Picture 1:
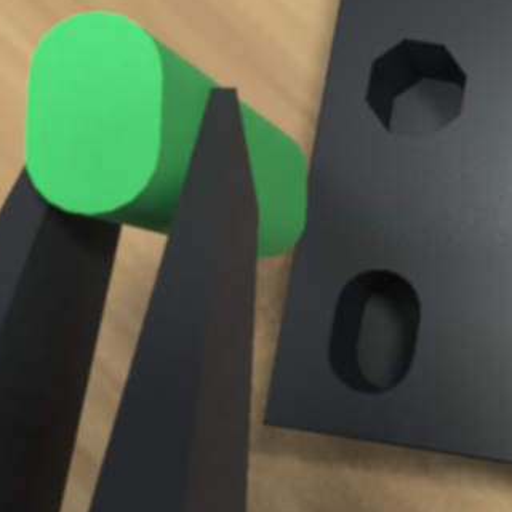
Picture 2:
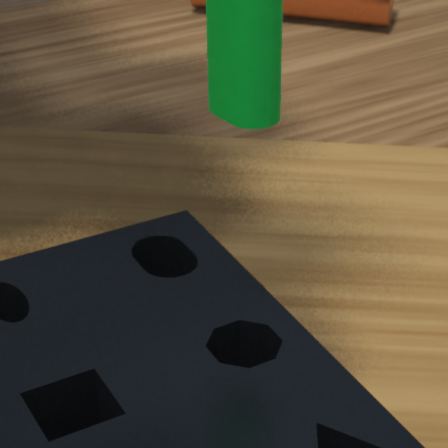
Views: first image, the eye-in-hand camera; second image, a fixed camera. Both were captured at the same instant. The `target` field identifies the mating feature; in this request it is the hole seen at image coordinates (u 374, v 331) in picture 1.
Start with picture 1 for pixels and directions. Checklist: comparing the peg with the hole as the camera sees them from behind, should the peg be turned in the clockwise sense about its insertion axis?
Yes
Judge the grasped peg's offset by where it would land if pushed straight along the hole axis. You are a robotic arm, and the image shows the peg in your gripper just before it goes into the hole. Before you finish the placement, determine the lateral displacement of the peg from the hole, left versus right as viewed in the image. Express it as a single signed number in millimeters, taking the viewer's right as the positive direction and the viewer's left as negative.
-9.5 mm
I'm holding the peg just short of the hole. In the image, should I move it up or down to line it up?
down
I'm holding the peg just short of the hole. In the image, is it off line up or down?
up
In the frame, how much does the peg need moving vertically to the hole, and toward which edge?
15.7 mm, toward the bottom edge
